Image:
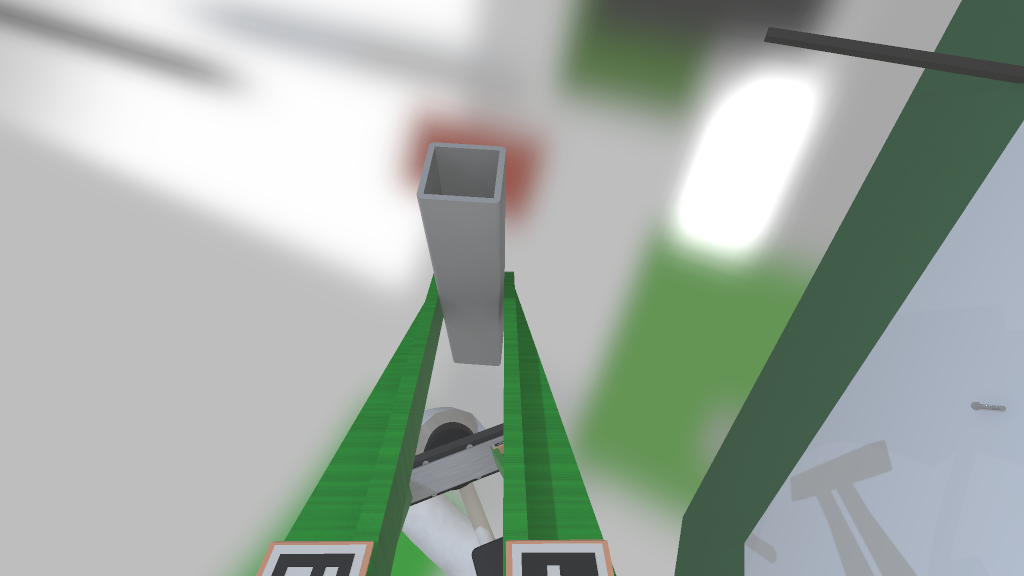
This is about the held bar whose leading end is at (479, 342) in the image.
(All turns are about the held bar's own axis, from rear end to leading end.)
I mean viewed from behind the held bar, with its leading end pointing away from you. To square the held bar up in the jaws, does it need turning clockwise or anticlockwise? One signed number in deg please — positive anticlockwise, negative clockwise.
+4
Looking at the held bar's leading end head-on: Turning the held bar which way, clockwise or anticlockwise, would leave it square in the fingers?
clockwise
